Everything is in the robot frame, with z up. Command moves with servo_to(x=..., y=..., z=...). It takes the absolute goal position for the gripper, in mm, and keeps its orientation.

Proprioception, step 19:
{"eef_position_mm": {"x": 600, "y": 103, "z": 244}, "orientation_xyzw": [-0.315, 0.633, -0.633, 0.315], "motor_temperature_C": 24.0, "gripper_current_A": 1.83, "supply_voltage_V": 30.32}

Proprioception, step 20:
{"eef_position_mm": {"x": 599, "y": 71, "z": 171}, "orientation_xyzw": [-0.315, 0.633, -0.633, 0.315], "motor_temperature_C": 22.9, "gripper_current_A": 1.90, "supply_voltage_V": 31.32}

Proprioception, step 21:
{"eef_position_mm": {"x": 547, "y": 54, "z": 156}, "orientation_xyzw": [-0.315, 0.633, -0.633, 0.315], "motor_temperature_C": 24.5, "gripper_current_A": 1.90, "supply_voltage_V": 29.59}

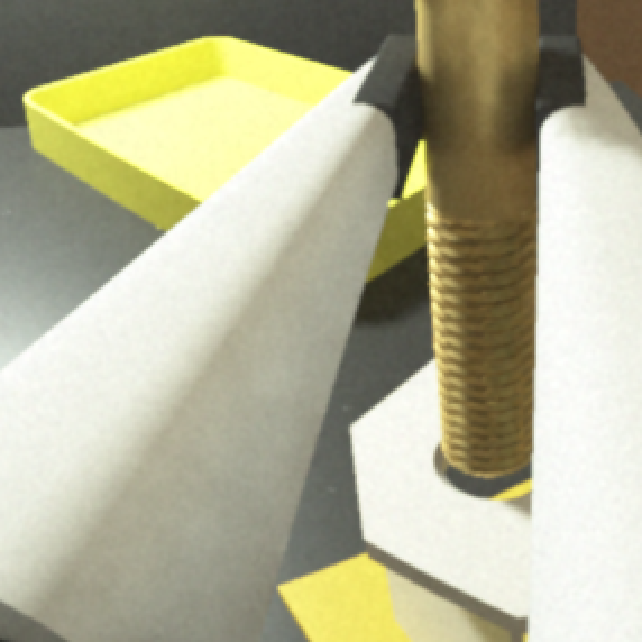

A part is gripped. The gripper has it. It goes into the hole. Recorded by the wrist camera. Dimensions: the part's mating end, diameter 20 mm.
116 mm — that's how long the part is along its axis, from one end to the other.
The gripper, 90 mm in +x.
servo_to(x=637, y=54, z=156)
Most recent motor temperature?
24.5 C
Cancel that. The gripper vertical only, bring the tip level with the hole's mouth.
servo_to(x=547, y=54, z=154)
